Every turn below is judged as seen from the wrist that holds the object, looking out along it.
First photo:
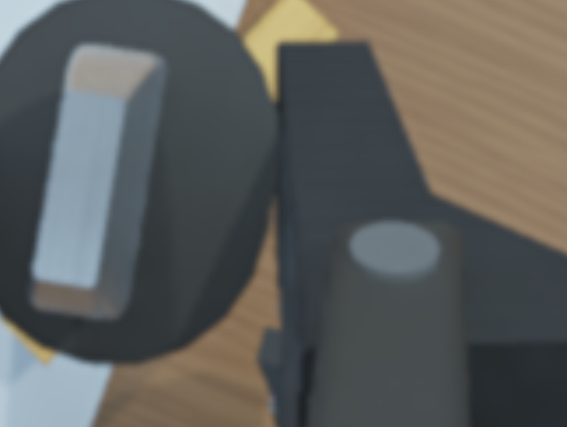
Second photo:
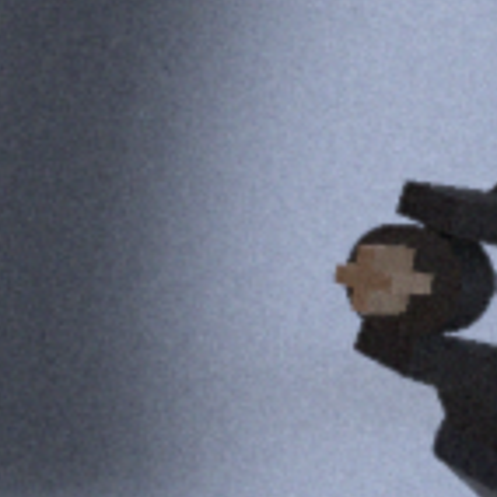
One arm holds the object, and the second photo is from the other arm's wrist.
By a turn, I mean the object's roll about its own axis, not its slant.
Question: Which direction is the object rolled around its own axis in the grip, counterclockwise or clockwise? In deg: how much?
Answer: 9.4° clockwise
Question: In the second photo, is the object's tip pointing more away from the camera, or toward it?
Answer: Toward
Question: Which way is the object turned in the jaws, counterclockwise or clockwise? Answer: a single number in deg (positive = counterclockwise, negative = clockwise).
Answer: -9.4
